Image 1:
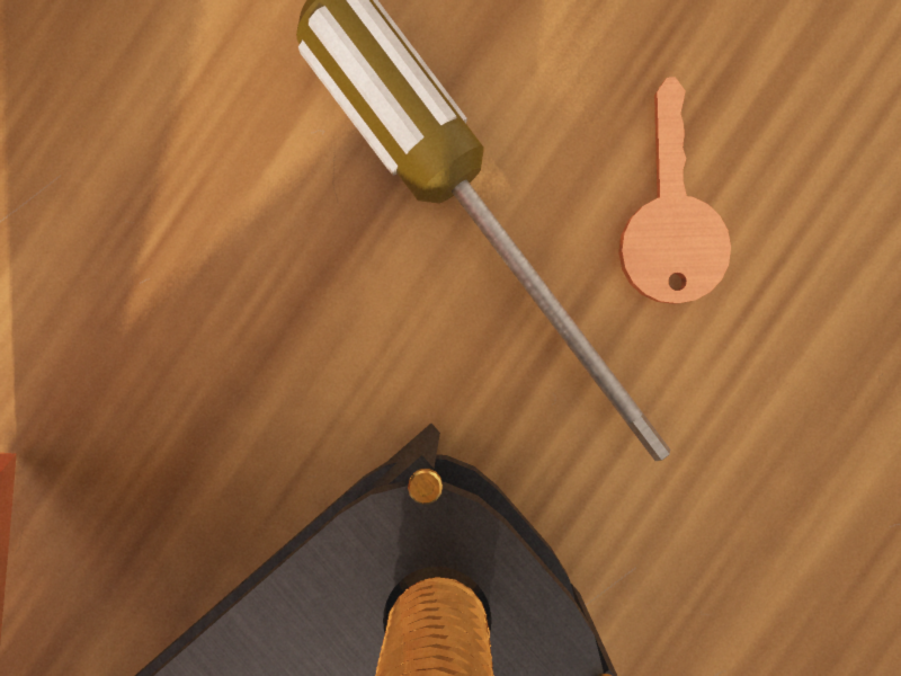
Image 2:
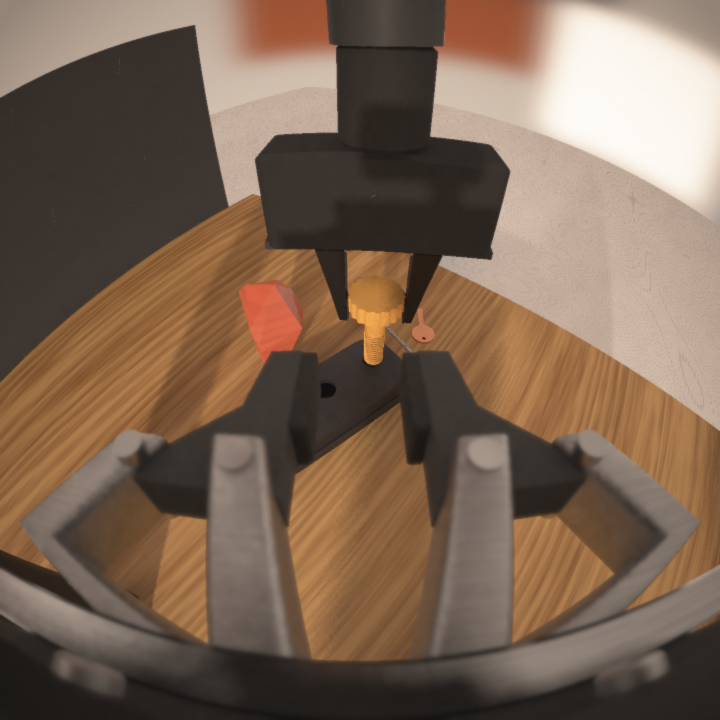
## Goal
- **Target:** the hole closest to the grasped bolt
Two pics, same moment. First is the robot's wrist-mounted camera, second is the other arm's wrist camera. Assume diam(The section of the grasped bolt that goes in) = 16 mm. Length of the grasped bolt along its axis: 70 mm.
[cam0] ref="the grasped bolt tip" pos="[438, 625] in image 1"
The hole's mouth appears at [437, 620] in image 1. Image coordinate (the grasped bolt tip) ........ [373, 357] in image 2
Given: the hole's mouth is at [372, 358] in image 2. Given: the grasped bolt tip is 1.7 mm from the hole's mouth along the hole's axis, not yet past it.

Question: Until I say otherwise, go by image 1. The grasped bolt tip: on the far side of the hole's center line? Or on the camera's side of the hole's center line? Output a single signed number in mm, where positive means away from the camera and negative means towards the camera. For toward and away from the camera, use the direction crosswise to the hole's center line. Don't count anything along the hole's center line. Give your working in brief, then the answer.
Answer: Image 1: leading end at [438, 625], hole at [437, 620]
Image 2: leading end at [373, 357], hole at [372, 358]
Let g be the gap along the axis, d the offset away from image 1's camera, and s the offset to the right in image 1
s ≈ 0.2 mm
In image 1 it looks 0.7 mm out along the axis: 0.43 g + 0.9 d = 0.7
In image 2 it looks 1.0 mm out along the axis: 0.61 g - 0.79 d - 0.05 s = 1.0
Solving: g = 1.6 mm, d = 0.0 mm
Final answer: 0.0
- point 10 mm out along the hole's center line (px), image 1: [434, 653]
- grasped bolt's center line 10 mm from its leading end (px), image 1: [436, 659]
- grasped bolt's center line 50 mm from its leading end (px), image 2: [375, 314]
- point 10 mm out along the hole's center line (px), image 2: [373, 351]
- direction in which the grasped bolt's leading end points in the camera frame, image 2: [-0.01, 0.61, 0.79]
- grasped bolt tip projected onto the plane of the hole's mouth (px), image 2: [373, 358]
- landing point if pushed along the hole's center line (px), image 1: [438, 620]
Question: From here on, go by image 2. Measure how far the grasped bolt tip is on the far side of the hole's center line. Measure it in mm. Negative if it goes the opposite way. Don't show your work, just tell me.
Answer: 0.0
